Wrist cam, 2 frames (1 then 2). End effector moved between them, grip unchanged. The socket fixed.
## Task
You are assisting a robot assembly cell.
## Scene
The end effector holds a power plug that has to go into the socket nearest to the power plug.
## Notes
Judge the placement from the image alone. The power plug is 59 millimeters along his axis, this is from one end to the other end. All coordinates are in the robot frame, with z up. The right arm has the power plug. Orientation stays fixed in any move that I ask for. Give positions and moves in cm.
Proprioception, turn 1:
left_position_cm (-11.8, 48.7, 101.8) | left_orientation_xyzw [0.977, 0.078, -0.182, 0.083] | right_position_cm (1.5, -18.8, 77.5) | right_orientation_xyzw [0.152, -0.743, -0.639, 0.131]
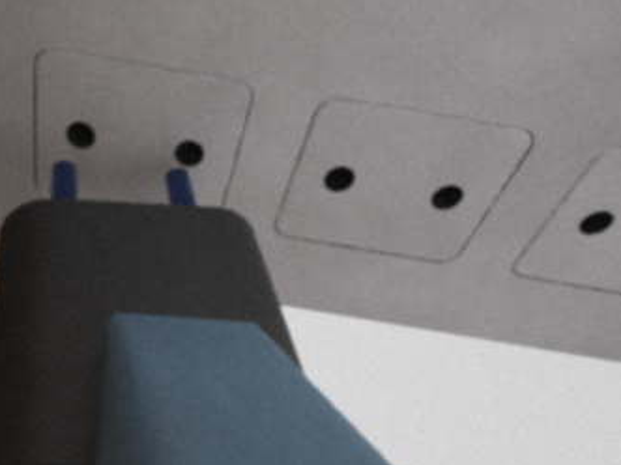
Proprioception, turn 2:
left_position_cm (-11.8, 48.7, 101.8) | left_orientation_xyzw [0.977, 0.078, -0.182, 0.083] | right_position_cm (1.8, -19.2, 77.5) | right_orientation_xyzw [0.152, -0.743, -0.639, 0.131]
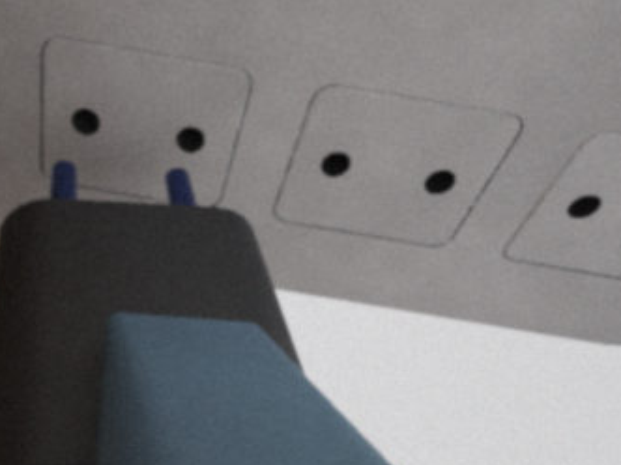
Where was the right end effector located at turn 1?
(1.5, -18.8, 77.5)
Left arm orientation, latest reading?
[0.977, 0.078, -0.182, 0.083]
